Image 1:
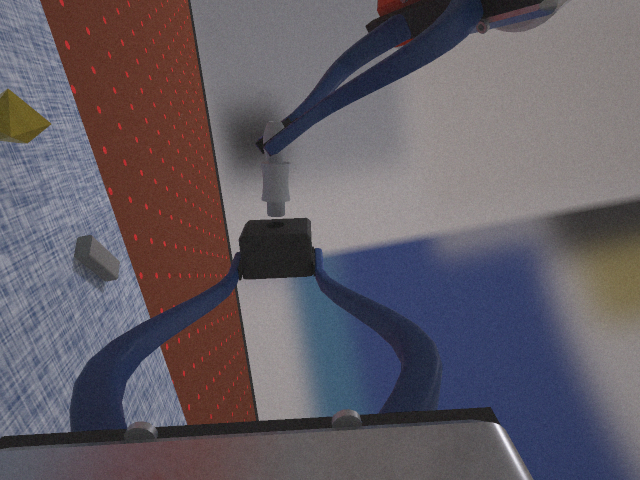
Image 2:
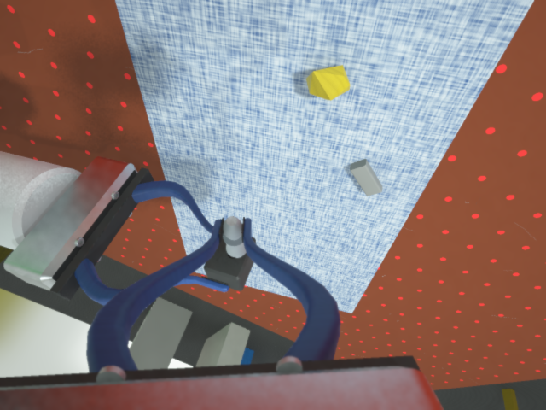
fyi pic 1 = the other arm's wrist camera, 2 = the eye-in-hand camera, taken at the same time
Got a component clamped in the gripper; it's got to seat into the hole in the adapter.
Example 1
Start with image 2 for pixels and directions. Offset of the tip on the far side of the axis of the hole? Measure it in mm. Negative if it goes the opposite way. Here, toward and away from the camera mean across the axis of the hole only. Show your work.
Image 2: tip at [237, 251], hole at [233, 251]
Image 1: tip at [276, 215], hole at [274, 224]
Let g be the gap along the axis, d the offset away from image 2's camera, and s the offset to the right in image 2
s ≈ 2.0 mm
In image 2 it looks -0.6 mm out along the axis: 0.48 g + 0.88 d - 0.01 s = -0.6
In image 1 it looks 3.6 mm out along the axis: 0.95 g - 0.16 d + 0.28 s = 3.6
Solving: g = 2.8 mm, d = -2.2 mm
So: -2.2

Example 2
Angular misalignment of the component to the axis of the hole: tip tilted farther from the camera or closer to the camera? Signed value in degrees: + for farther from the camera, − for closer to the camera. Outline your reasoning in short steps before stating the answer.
If it were straight, the component would be seen about 28° from end-on
It's seen about 23° from end-on
Its tail end leans 28 - 23 = 5° closer to the camera, so its tip points farther from the camera
So: +5
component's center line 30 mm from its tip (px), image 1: [275, 131]
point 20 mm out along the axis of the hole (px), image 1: [269, 170]
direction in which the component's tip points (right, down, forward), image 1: [-0.03, 0.95, 0.31]
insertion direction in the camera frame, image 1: [0.03, 0.93, 0.37]
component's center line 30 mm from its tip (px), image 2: [232, 224]
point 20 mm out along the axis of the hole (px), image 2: [228, 232]
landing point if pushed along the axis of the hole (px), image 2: [238, 254]
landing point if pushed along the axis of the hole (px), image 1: [276, 222]

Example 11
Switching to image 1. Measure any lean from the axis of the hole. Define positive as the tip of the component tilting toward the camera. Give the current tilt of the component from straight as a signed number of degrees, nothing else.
3

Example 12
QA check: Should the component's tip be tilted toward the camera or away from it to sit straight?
The tip should be tilted 3° away from the camera.
